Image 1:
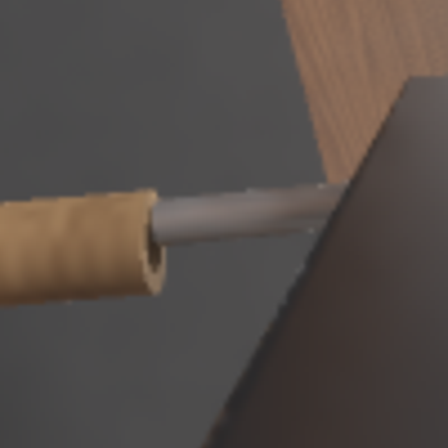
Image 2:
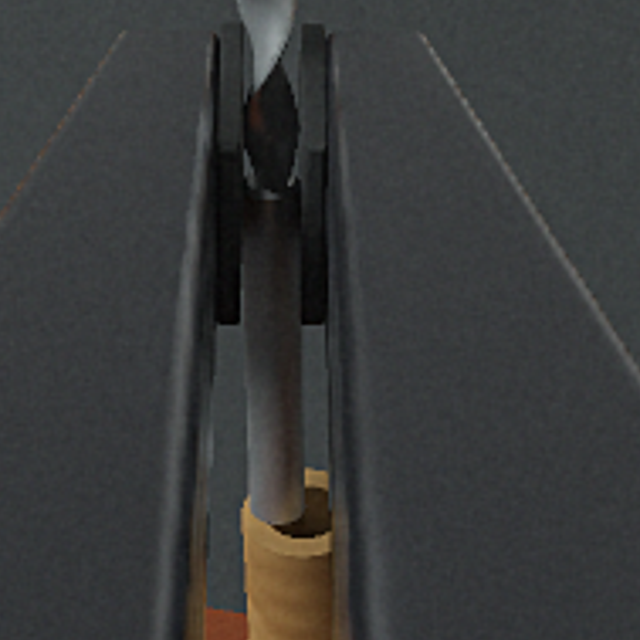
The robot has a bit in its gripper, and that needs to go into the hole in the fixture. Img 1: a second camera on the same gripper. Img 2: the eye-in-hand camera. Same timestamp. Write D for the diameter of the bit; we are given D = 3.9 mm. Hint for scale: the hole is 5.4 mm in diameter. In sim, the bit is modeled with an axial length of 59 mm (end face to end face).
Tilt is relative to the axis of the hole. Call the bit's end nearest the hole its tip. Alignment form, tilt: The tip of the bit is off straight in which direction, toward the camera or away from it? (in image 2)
The tip is off straight by 3° toward the camera.
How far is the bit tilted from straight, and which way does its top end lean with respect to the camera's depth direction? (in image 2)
3 degrees, top end away from the camera
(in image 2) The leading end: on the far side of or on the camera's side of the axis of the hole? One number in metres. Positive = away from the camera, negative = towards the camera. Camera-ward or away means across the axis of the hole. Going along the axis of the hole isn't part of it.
0.0000
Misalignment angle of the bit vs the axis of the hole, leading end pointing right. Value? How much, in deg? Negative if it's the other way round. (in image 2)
-1
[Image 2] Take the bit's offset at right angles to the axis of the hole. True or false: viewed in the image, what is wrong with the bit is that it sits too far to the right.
False
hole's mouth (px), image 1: (153, 241)
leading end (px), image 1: (152, 223)
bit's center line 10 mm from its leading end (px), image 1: (269, 212)
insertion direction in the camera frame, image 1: [-1.00, 0.09, 0.04]
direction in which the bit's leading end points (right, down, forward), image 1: [-1.00, 0.09, -0.02]
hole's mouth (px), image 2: (304, 511)
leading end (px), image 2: (277, 510)
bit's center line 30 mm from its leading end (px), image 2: (269, 130)
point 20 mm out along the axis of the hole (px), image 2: (294, 273)
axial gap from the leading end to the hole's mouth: 0.0002 m
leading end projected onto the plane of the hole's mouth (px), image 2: (277, 513)
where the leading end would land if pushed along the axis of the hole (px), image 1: (149, 223)
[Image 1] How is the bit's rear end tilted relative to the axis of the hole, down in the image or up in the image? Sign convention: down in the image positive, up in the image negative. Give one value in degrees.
-1
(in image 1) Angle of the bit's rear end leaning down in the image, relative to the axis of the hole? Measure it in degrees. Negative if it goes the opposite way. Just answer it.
-1
